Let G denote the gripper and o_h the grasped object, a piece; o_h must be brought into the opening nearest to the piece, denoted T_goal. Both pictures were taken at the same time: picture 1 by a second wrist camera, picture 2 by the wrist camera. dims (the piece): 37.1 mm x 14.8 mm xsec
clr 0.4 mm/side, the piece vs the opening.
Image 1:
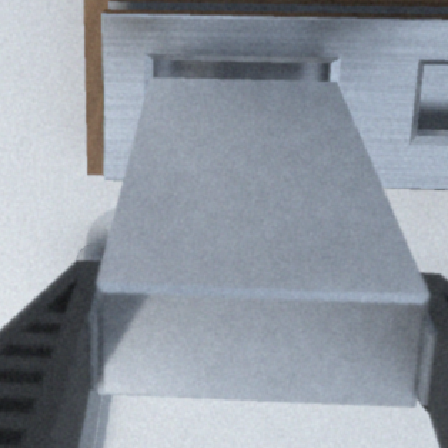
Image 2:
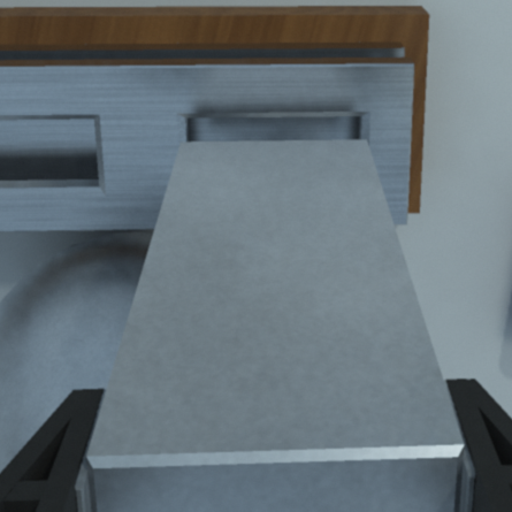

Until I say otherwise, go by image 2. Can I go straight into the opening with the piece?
Yes. It's lined up and straight, so push it straight in.
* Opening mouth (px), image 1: (240, 98)
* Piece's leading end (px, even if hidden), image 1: (241, 114)
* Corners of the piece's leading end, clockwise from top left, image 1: (154, 80), (332, 84), (327, 147), (153, 142)
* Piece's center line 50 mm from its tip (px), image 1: (248, 213)
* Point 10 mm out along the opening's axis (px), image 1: (241, 112)
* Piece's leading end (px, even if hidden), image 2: (274, 173)
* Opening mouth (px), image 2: (274, 153)
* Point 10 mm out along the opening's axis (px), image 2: (274, 171)
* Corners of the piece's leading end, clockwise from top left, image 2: (185, 144), (362, 141), (361, 202), (188, 204)
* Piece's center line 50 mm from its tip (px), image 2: (276, 307)
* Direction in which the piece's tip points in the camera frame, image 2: [-0.05, -0.30, 0.95]
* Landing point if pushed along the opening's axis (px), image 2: (274, 154)
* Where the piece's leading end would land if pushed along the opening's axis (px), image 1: (240, 98)
